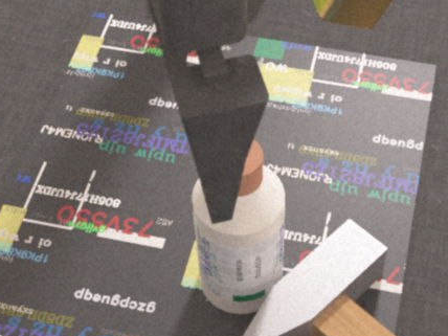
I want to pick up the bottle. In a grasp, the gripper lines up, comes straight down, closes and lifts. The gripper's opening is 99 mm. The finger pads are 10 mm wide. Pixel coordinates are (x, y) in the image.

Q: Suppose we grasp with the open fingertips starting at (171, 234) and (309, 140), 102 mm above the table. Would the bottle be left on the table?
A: No
